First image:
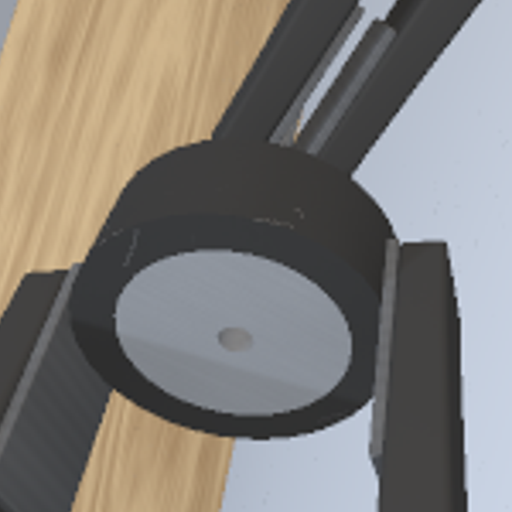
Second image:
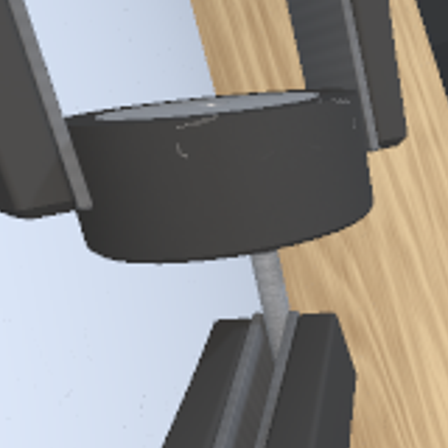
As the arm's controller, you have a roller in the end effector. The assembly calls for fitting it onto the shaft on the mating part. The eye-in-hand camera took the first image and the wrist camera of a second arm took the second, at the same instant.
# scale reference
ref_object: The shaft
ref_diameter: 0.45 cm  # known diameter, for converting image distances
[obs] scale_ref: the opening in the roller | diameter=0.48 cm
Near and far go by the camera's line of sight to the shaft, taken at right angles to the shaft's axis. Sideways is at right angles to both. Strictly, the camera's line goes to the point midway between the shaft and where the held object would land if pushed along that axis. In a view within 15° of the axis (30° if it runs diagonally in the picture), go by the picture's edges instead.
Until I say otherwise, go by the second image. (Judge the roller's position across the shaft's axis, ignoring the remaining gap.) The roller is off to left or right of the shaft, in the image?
Left

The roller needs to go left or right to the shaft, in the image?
Right

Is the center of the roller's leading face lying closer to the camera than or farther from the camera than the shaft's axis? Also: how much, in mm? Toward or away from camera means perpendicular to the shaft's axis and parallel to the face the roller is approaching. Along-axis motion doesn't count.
0.9 mm closer
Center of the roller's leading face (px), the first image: [260, 256]
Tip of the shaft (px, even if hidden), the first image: [248, 235]
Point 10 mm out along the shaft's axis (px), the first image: [235, 276]
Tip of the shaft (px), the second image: [263, 251]
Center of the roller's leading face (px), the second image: [239, 222]
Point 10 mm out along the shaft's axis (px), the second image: [250, 190]
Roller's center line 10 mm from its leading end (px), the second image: [224, 158]
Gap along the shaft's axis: 5.4 mm
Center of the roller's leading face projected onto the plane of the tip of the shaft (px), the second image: [246, 255]
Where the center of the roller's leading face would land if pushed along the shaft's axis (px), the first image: [267, 235]

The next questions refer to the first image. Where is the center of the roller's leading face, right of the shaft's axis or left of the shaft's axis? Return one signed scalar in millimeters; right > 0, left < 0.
2.6

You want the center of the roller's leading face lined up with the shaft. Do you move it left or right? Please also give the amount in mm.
2.6 mm left
